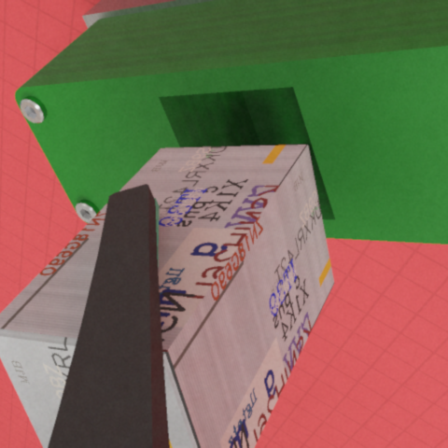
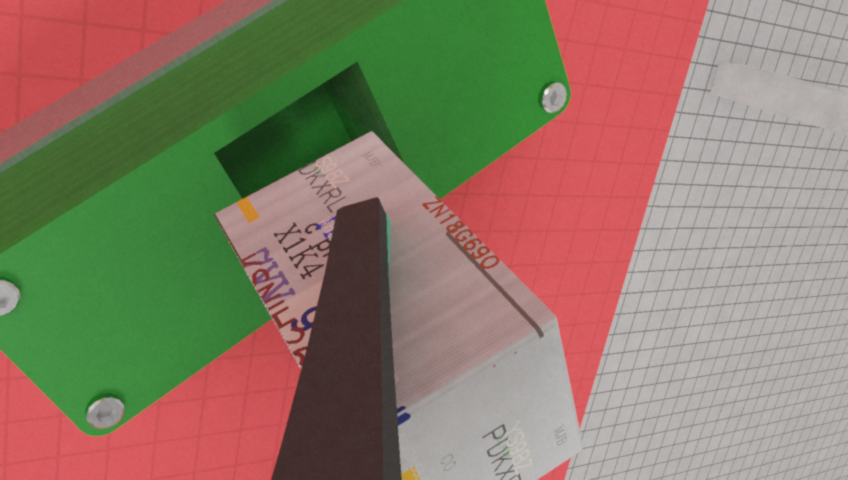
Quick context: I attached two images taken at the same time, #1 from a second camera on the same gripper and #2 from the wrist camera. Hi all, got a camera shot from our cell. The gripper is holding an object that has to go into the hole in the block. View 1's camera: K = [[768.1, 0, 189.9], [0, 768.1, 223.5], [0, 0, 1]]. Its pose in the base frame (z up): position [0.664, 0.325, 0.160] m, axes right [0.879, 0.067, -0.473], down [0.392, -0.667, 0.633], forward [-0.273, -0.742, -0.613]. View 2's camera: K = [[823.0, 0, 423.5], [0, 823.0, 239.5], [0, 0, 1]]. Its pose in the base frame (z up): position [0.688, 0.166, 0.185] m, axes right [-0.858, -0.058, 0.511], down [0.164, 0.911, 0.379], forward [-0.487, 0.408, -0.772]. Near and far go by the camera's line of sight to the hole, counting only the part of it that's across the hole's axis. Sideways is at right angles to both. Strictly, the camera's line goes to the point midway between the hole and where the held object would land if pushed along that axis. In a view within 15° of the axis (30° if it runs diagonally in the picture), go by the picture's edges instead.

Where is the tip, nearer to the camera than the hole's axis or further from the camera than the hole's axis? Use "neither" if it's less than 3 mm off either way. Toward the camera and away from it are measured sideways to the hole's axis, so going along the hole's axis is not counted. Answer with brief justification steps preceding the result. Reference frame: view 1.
View 1: tip at x=249, y=213, hole at x=246, y=158
View 2: tip at x=321, y=233, hole at x=323, y=173
Let g be the gap along the axis, d the offset away from view 1's camera, and s the offset to the right in view 1
s ≈ 6.6 mm
In view 1 it looks 7.8 mm out along the axis: 0.72 g + 0.7 d - 0.02 s = 7.8
In view 2 it looks 8.3 mm across the axis (down is positive): -0.92 d + 0.39 s = 8.3
Solving: g = 17.1 mm, d = -6.2 mm
=> Nearer
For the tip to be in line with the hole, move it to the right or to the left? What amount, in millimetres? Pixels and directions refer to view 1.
Left, 6.6 mm
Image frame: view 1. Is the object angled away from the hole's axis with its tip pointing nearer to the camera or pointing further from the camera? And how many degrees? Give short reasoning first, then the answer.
Tip at x=249, y=213
30 mm back along its center line: x=176, y=316
If it were straight, that would be at x=168, y=332
The difference has a component of 15.4 px nearer to the camera
At about 3.32 px/mm, that's 15.4 / 3.32 = 4.6 mm
Its rear end leans asin(4.6 / 30) = 9° that way, so its tip points further from the camera
=> Further, 9°
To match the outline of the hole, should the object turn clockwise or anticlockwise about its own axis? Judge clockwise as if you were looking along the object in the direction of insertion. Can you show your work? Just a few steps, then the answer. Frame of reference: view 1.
Across its tip, its midline runs from x=185, y=212 to x=319, y=215
Matched to the hole, that would run from x=186, y=215 to x=318, y=211
So it's rolled about 3° clockwise
=> Anticlockwise
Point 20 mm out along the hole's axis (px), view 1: x=200, y=220
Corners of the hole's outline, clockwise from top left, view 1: x=158, y=97, x=293, y=86, x=335, y=219, x=209, y=215
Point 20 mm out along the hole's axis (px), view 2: x=372, y=210
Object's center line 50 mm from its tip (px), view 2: x=471, y=436
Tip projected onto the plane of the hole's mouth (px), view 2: x=283, y=199
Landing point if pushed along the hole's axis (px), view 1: x=286, y=158
